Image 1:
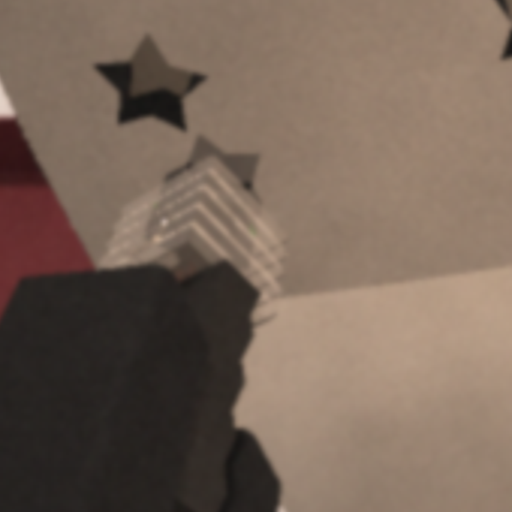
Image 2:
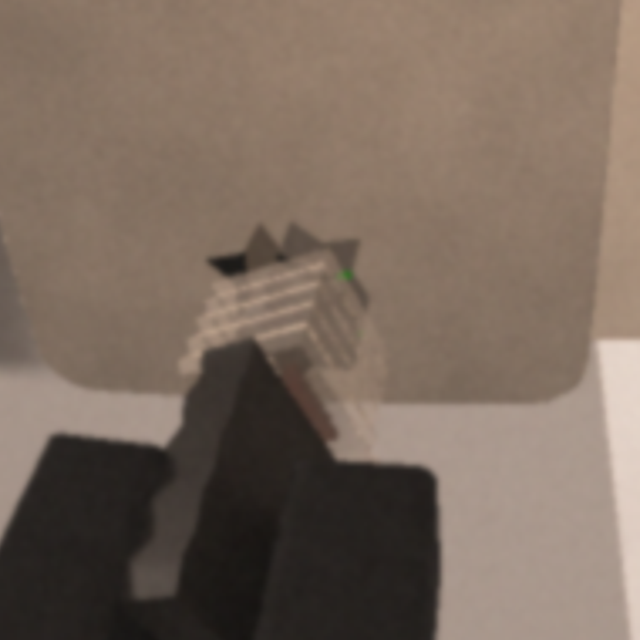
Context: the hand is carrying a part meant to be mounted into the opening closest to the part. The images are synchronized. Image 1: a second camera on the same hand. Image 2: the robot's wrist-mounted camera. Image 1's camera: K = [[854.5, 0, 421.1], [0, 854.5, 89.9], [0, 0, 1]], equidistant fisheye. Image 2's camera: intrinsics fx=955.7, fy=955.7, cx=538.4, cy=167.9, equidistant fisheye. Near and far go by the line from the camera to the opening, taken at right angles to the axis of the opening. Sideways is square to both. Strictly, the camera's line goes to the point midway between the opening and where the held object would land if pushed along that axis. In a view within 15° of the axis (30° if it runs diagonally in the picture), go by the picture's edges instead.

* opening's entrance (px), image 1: [149, 87]
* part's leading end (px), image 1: [219, 175]
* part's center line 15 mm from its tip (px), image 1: [193, 261]
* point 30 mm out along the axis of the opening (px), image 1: [77, 258]
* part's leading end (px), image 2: [318, 267]
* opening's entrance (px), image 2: [267, 277]
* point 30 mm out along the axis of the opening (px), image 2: [214, 467]
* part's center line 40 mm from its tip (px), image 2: [228, 586]
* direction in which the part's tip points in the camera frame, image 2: [-0.01, -0.50, 0.87]
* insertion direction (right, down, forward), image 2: [-0.05, -0.50, 0.86]
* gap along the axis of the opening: 0.0090 m
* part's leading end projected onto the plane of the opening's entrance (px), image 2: [329, 219]
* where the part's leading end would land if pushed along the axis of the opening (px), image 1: [231, 130]
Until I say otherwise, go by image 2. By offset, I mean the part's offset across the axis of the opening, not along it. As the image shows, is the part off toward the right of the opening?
Yes
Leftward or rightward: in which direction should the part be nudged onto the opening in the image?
Leftward
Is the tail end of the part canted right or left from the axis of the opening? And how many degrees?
left, 2.4 degrees
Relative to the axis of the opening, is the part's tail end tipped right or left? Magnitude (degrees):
left, 2.4 degrees
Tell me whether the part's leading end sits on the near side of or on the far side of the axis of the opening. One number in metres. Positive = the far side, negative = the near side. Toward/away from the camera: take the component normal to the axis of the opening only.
-0.0103
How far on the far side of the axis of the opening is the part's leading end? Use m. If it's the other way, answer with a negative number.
-0.0103
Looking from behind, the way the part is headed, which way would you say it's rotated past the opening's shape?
Counterclockwise.
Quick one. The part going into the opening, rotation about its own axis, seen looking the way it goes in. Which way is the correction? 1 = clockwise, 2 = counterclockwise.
1
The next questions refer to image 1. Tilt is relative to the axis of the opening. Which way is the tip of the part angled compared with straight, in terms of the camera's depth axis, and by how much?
Away from the camera, 2.1°
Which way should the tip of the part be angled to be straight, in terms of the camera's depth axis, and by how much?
Toward the camera, 2.1°
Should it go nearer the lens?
Yes
